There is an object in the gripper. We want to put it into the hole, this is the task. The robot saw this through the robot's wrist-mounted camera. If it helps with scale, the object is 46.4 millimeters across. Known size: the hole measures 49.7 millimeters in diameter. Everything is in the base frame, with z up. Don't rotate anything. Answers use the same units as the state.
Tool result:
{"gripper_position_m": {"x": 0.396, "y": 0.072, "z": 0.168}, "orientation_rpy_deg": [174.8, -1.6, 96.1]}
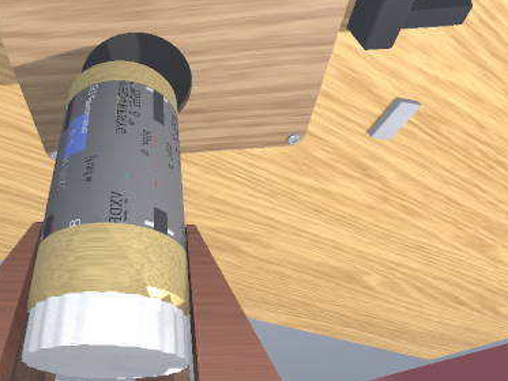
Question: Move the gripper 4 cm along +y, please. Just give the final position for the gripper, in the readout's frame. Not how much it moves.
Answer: {"x": 0.396, "y": 0.112, "z": 0.168}
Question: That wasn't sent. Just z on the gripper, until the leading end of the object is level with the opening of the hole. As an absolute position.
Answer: {"x": 0.396, "y": 0.072, "z": 0.157}
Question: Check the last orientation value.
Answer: [174.8, -1.6, 96.1]
